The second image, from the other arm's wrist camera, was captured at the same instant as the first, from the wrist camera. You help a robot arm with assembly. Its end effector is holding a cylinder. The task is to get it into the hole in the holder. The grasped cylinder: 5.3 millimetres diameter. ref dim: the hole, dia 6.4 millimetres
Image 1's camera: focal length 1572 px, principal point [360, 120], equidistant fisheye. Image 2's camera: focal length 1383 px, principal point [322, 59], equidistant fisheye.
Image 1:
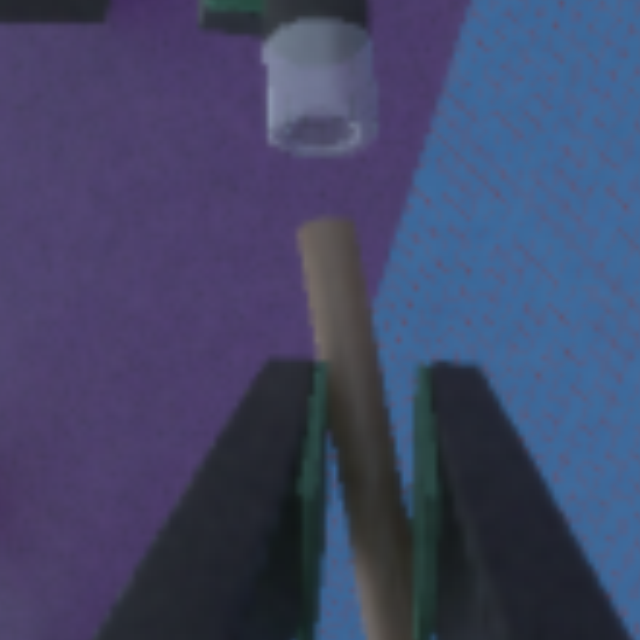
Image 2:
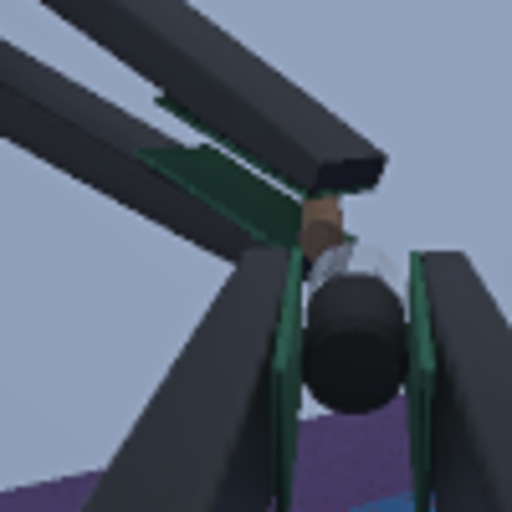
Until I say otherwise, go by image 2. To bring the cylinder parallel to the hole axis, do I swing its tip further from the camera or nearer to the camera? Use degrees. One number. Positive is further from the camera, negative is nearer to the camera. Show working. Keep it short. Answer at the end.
Tip at [322, 241]
20 mm back along its center line: [321, 211]
If it were straight, that would be at [326, 196]
The difference has a component of 15.1 px further from the camera
At about 7.24 px/mm, that's 15.1 / 7.24 = 2.1 mm
Its back end leans asin(2.1 / 20) = 6° that way, so its tip points nearer to the camera
Answer: 6
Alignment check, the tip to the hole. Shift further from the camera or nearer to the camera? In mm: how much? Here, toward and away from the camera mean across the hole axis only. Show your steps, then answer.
Image 2: tip at [322, 241], hole at [355, 286]
Image 1: tip at [326, 229], hole at [323, 135]
Let g be the gap along the axis, d the offset away from image 2's camera, and s the offset to the right in image 2
s ≈ -4.0 mm
In image 2 it looks 5.2 mm out along the axis: 0.33 g - 0.94 d - 0.04 s = 5.2
In image 1 it looks 8.4 mm out along the axis: 0.89 g + 0.13 d + 0.43 s = 8.4
Solving: g = 11.6 mm, d = -1.3 mm
Answer: 1.3 mm further
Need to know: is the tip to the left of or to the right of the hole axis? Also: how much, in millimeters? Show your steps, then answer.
Tip at [322, 241], hole at [355, 286]
Gap along the axis ≈ 11.6 mm
Pushed straight in, it lands at [319, 273]
Its miss has a component of 36.3 px to the left
Scale that way ≈ 9.05 px/mm
Offset = 36.3 / 9.05 = 4.0 mm
Answer: 4.0 mm left
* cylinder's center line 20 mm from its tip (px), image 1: [363, 440]
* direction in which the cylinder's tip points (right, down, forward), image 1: [-0.16, -0.88, 0.45]
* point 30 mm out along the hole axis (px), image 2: [356, 211]
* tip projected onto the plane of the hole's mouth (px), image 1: [320, 115]
